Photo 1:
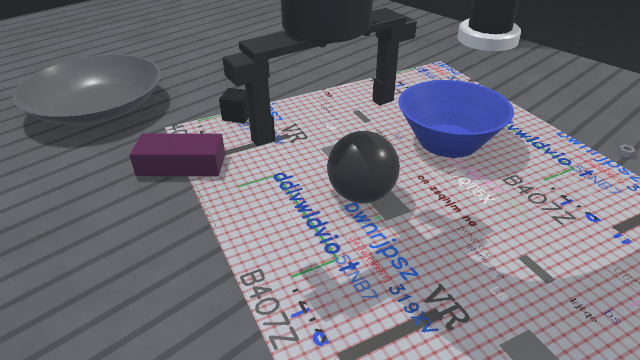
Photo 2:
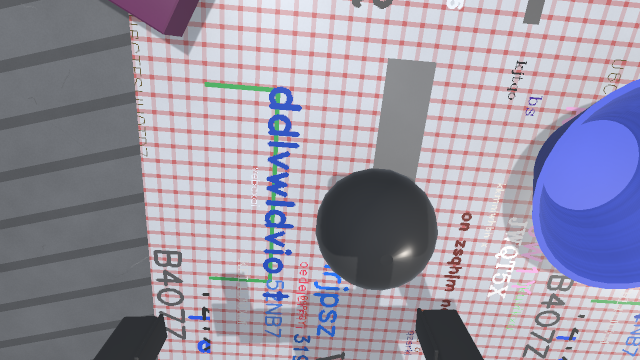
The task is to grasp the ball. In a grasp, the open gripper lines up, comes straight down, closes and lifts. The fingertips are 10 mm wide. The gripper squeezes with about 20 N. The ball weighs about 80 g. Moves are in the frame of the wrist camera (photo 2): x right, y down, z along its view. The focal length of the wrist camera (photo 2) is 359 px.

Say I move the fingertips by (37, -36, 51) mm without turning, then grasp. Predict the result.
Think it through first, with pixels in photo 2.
Open fingertips: (280, 214) and (460, 210)
Their height above the table: 36 mm
Way in: clear.
The fingers overlap it by 27 mm from their tips.
Width at the pads: 60 mm
Once gripped, the pads press on it about 15° from head-on.
Weight: about 80 g
Center of mass: (375, 227), 11 mm horizontally from the middle of where it's gripped
The pads can hold that.
Answer: It's held firmly, and lifts cleanly.

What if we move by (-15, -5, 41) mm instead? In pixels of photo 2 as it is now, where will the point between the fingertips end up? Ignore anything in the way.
(267, 277)

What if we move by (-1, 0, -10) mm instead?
(287, 332)

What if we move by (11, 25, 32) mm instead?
(321, 348)
